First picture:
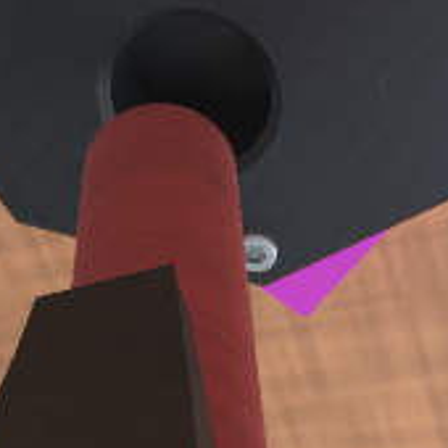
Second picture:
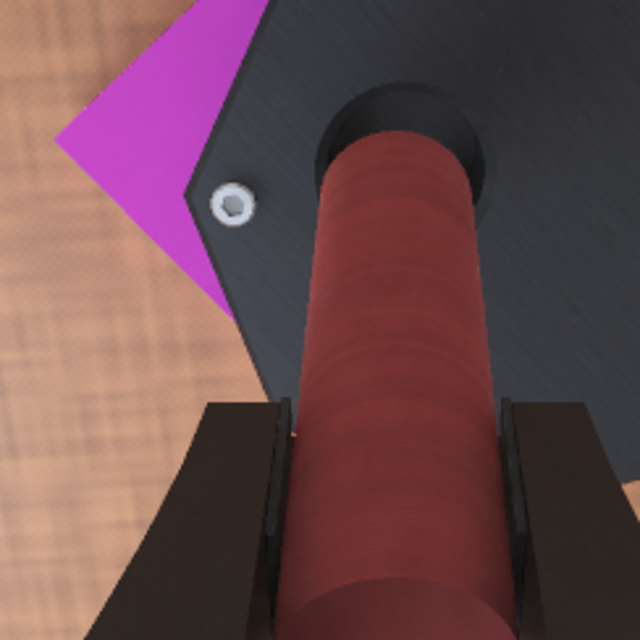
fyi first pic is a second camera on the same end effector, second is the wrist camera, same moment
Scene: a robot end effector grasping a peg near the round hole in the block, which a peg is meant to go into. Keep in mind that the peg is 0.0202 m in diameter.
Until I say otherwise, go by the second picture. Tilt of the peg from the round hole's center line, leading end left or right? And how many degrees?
Right, 1°
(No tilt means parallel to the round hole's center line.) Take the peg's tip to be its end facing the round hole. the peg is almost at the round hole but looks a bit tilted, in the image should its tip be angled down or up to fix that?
its tip should be angled down.
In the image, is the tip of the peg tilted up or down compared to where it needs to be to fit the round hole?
up
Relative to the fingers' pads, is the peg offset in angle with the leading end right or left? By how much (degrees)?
0°
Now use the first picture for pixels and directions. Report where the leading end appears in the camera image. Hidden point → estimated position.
(159, 175)
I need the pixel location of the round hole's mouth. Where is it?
(188, 100)
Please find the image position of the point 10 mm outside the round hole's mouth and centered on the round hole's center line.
(176, 130)
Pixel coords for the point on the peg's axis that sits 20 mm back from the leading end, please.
(160, 248)
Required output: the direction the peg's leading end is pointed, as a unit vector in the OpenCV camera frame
[0.00, -0.58, 0.82]
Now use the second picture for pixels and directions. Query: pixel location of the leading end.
(396, 202)
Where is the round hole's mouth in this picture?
(406, 174)
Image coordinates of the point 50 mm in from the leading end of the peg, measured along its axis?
(396, 417)
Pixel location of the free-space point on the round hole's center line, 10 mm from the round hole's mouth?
(407, 191)
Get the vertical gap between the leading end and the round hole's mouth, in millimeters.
19 mm
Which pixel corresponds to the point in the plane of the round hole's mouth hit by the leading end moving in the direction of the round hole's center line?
(393, 167)
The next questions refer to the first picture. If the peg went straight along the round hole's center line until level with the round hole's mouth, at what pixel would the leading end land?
(184, 113)
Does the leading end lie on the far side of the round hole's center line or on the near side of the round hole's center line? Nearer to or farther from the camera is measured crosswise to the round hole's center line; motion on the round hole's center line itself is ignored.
Far side
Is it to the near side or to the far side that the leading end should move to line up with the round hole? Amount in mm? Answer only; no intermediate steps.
Near side, 2 mm
